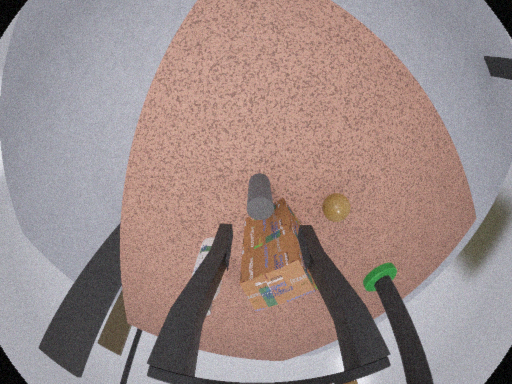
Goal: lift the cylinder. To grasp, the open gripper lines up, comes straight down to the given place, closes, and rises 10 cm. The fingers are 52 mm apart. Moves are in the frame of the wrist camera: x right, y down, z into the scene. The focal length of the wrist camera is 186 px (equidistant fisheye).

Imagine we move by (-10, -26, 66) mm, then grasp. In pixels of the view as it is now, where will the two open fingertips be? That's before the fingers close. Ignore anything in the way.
(231, 195) and (277, 196)

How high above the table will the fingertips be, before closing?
35 mm

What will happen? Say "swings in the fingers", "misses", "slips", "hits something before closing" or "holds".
holds
